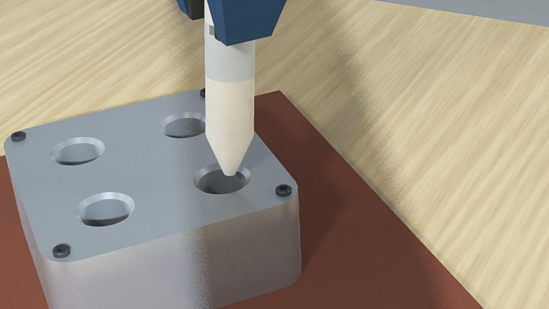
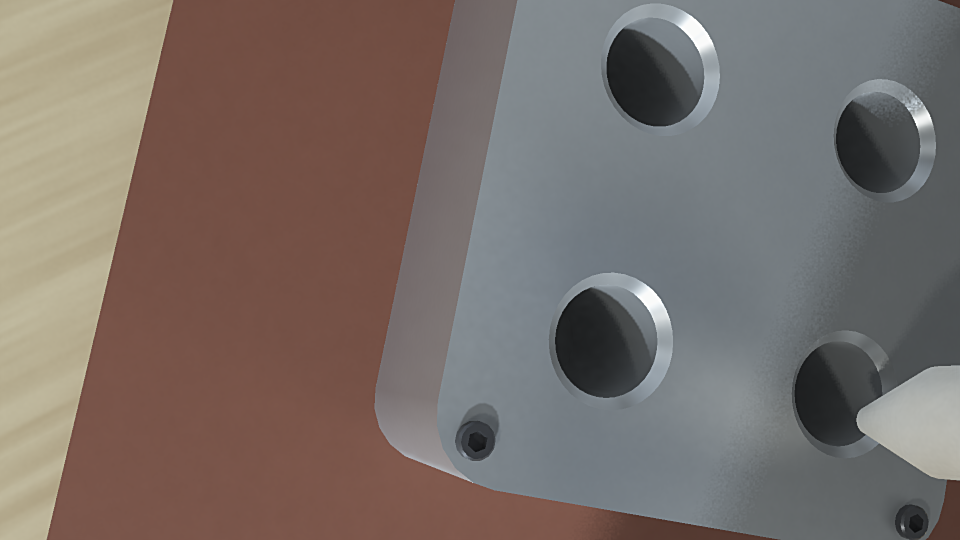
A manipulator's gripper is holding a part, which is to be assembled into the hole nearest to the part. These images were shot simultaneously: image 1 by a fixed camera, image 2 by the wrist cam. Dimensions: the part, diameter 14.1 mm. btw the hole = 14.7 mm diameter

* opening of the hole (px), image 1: (222, 178)
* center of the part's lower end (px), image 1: (229, 173)
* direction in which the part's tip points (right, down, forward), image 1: [-0.02, 0.90, 0.43]
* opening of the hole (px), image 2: (845, 394)
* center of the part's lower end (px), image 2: (866, 420)
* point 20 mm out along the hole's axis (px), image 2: (951, 402)
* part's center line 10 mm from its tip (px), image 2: (924, 421)
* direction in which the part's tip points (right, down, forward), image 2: [-0.44, 0.09, 0.89]
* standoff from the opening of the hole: 3.1 mm
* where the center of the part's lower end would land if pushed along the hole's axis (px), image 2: (851, 418)
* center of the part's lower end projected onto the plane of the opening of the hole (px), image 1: (230, 181)
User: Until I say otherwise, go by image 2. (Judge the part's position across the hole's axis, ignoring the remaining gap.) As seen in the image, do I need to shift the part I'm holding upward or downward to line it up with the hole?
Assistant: upward
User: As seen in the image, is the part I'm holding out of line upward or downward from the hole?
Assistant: downward
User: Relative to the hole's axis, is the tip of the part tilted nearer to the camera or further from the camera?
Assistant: nearer
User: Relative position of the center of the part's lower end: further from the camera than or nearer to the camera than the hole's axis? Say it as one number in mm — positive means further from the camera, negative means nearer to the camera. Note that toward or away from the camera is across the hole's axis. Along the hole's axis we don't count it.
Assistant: +1.2
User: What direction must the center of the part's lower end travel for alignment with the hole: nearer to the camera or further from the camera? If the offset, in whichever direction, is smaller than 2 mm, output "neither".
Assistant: neither
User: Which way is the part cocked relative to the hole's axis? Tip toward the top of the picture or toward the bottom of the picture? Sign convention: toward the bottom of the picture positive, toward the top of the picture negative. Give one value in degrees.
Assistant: +3.7
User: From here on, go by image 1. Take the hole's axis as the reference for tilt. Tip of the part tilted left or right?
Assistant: Left
